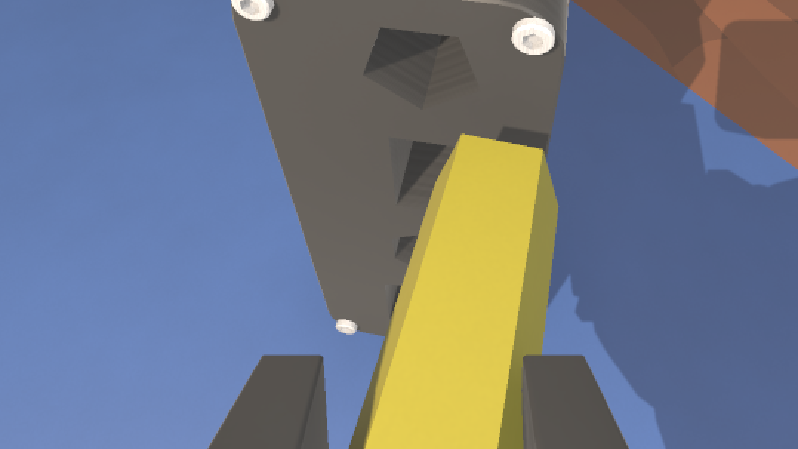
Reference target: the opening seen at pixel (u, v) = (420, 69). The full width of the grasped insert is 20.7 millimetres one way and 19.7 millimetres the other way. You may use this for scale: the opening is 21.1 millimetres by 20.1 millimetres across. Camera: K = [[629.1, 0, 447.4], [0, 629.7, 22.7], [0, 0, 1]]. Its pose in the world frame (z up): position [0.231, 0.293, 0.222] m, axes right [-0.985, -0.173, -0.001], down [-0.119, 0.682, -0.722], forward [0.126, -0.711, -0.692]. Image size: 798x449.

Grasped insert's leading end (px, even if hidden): [498, 175]
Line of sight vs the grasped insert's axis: 48.0 deg
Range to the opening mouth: 10.8 cm
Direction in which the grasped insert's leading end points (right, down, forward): [0.23, -0.55, 0.80]
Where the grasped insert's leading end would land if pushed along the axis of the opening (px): [506, 115]
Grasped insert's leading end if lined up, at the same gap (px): [404, 128]
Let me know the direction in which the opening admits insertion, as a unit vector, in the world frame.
[0.00, -1.00, 0.00]
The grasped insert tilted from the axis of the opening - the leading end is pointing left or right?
Right
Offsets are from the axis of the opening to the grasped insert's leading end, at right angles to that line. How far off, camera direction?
7.4 mm too far from the camera.
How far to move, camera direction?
7.4 mm toward the camera.
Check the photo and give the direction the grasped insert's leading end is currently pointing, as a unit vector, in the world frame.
[-0.06, -0.98, -0.16]
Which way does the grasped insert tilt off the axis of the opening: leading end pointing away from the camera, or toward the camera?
Away
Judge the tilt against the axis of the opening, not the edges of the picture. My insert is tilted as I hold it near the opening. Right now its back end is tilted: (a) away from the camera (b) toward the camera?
b
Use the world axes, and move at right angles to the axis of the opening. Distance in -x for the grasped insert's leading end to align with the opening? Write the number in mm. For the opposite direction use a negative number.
-15.5
